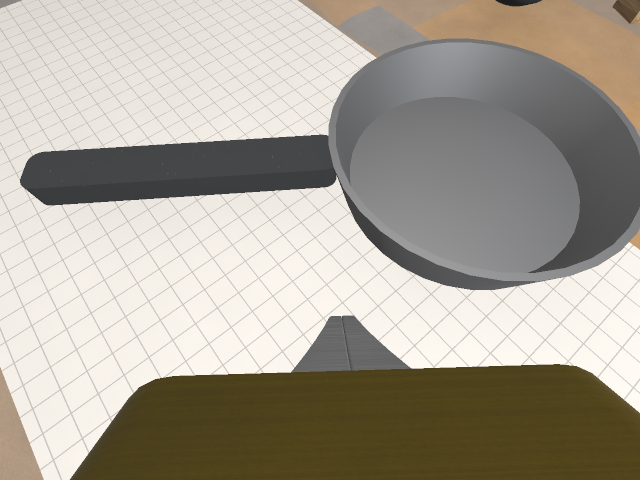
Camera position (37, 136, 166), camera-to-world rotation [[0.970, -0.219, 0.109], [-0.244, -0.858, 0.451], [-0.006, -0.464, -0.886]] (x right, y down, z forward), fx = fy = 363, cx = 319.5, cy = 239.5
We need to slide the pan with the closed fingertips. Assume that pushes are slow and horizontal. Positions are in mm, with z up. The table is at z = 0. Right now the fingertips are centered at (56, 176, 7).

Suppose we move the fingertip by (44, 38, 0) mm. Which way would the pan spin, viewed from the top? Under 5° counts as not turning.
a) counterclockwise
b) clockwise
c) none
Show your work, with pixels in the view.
The push goes from (341, 319) to (405, 225).
In the view, it goes mostly up.
The center of mass is at (443, 168). Projected to the push's height, it's at (440, 173).
The push's line passes through the center of mass.
Pushing up, through the center of mass, slides it with almost no turn.
Answer: c

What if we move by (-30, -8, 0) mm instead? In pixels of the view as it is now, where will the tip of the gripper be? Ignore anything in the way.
(277, 354)
